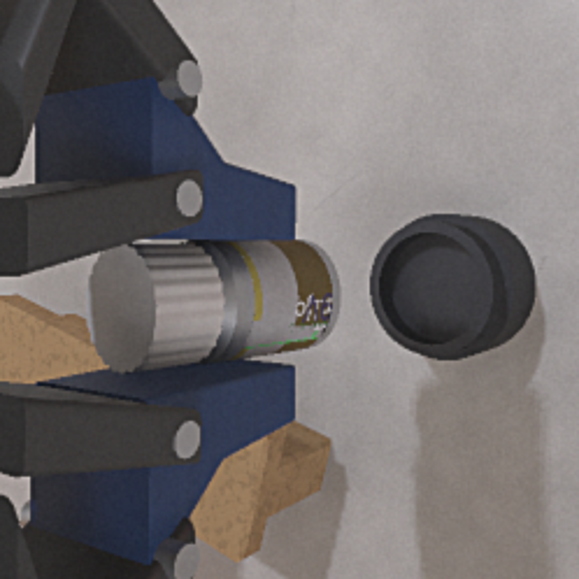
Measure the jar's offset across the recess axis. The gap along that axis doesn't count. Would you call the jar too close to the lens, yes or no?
No

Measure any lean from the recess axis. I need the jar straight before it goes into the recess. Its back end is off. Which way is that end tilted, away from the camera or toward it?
Away from the camera.

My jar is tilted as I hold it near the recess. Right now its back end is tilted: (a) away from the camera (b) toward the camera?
a

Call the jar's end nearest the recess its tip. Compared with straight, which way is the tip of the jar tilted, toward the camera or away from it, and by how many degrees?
Toward the camera, 10.0°

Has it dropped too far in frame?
No

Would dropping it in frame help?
Yes

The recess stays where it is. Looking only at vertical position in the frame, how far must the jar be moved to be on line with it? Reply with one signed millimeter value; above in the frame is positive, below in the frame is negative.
-1.6 mm
